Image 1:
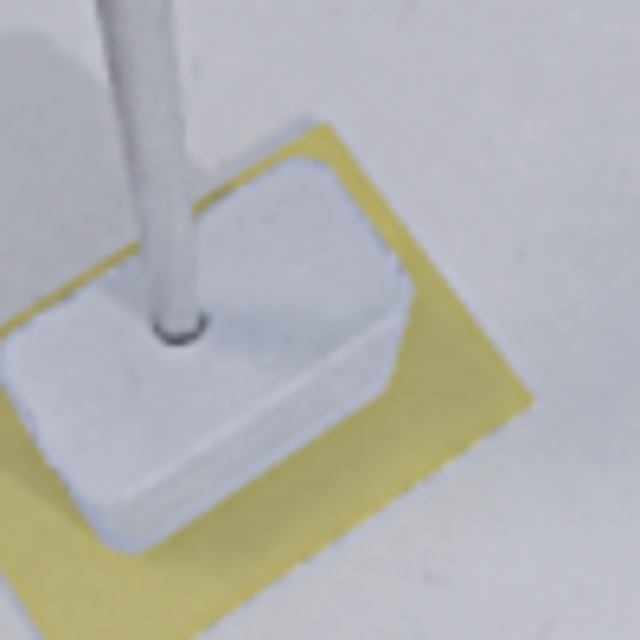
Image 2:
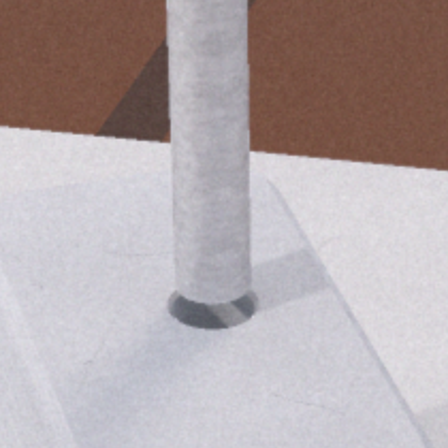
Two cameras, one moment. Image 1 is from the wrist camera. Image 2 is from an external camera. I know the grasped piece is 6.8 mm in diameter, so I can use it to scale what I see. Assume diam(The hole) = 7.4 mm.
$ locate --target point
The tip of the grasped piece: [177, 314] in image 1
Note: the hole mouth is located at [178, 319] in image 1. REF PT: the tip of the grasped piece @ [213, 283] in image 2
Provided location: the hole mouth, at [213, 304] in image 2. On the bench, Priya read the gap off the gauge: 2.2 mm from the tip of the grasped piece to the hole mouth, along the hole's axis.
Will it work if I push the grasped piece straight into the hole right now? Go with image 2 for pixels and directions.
Yes. It's lined up and straight, so guide it straight in.

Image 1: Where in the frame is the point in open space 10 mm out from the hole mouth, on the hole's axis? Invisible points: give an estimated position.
[174, 297]

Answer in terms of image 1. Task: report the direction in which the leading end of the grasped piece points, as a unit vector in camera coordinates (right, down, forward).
[-0.04, 0.26, 0.96]

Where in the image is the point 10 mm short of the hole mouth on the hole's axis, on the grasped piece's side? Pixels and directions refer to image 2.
[212, 206]

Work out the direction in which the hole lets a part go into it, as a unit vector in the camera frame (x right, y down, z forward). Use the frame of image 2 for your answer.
[0.00, 0.90, 0.43]

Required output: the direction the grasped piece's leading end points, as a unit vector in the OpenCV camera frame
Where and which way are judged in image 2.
[0.01, 0.90, 0.44]

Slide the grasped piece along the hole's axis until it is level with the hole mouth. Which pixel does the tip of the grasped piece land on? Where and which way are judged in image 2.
[213, 304]

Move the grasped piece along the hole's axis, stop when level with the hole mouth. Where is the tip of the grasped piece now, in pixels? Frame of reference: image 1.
[178, 319]
